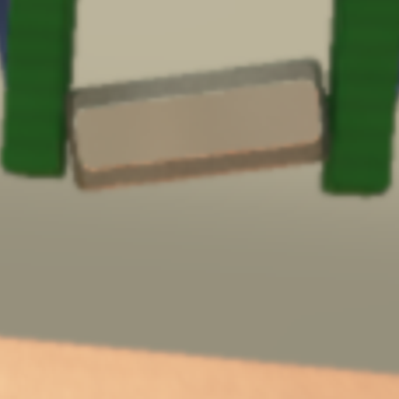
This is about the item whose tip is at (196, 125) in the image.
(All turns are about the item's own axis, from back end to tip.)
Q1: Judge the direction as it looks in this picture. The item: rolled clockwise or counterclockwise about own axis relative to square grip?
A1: counterclockwise
